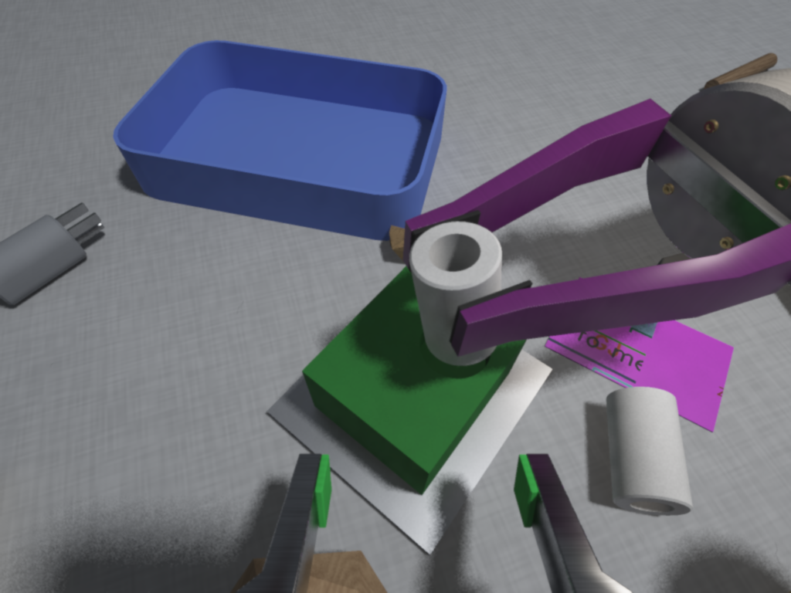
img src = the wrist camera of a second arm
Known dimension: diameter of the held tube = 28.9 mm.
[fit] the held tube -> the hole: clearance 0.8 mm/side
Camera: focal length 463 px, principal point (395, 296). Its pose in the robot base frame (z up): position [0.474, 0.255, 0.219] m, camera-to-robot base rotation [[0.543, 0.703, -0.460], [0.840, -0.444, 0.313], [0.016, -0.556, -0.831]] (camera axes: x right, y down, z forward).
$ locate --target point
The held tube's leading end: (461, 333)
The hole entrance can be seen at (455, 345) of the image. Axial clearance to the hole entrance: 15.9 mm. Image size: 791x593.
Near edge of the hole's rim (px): (446, 377)
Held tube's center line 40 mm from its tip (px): (455, 265)
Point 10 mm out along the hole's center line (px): (458, 333)
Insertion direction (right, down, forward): [-0.02, 0.56, 0.83]
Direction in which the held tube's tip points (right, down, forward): [0.16, 0.61, 0.78]
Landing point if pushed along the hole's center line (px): (456, 351)

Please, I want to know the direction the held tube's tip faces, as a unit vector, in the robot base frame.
[0.15, 0.11, -0.98]

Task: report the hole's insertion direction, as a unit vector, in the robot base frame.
[0.00, 0.00, -1.00]

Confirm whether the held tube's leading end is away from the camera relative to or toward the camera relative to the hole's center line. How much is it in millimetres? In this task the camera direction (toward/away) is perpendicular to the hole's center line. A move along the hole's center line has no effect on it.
Toward, 2.8 mm

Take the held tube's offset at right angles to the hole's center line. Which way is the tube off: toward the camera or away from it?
Toward the camera, 2.8 mm.

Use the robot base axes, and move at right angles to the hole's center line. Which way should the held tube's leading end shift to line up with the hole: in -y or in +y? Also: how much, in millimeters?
+y, 1.4 mm

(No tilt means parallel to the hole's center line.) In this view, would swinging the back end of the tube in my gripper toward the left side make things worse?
Yes

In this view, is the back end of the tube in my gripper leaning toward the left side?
Yes
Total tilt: 11°
